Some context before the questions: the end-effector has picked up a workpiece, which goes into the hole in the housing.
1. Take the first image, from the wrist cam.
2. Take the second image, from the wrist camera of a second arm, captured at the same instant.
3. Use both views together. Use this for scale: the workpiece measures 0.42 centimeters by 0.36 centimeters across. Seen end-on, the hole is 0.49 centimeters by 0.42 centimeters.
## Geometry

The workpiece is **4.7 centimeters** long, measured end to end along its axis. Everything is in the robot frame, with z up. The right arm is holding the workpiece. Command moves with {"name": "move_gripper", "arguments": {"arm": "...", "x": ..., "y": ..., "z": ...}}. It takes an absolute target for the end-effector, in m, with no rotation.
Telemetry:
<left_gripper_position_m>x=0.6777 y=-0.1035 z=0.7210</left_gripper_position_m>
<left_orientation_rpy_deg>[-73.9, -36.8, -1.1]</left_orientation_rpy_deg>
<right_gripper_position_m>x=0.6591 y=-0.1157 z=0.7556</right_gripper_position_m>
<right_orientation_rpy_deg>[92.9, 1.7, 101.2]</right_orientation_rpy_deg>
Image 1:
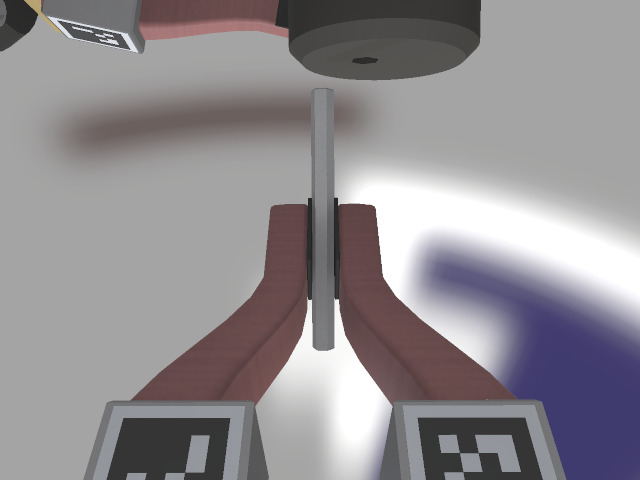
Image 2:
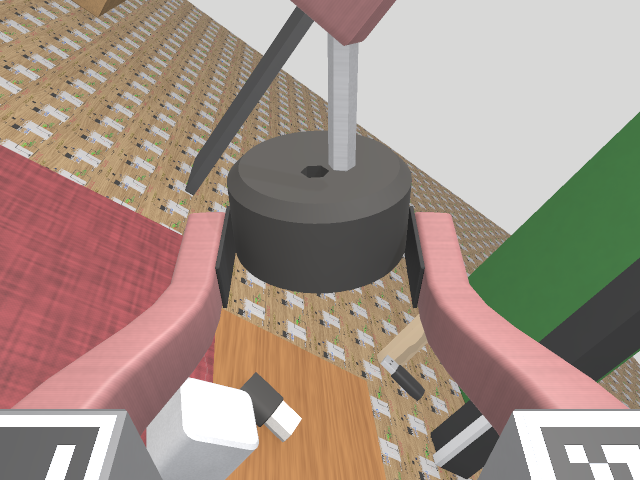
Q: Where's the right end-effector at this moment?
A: x=0.6591 y=-0.1157 z=0.7556

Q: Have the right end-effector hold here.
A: {"name": "move_gripper", "arguments": {"arm": "right", "x": 0.6591, "y": -0.1157, "z": 0.7556}}
